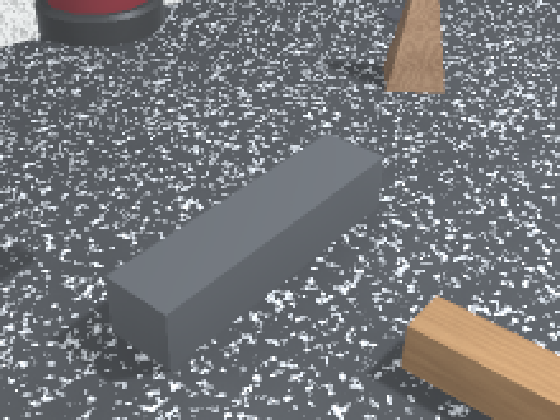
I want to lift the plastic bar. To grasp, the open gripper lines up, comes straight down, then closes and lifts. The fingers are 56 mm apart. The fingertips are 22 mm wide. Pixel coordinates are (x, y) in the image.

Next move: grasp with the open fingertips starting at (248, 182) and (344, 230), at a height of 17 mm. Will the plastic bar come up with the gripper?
Yes.
